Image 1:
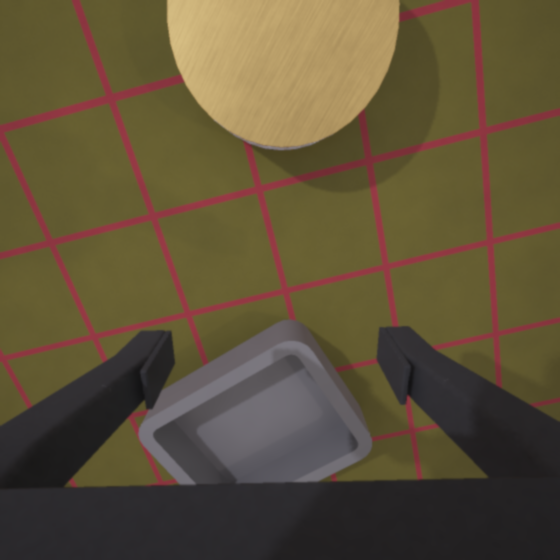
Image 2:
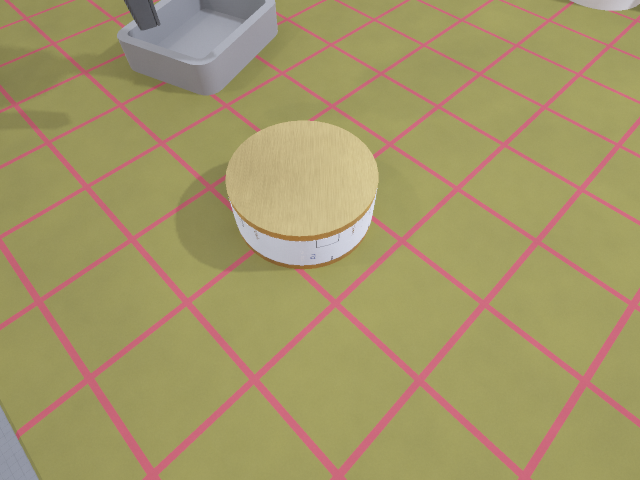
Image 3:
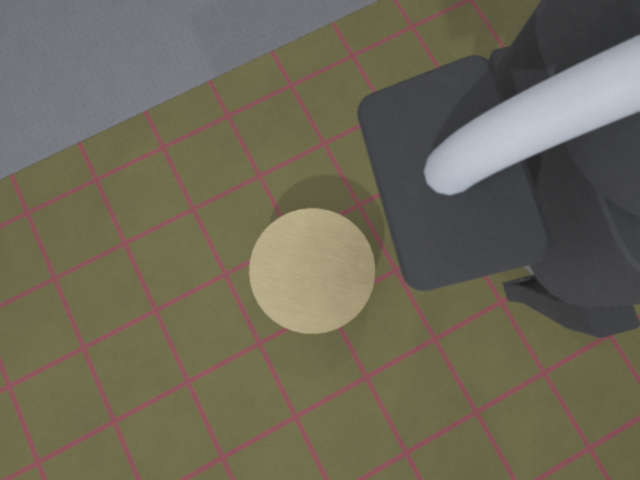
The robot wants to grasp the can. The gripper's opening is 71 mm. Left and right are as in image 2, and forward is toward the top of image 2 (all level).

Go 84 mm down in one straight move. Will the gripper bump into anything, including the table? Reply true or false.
true
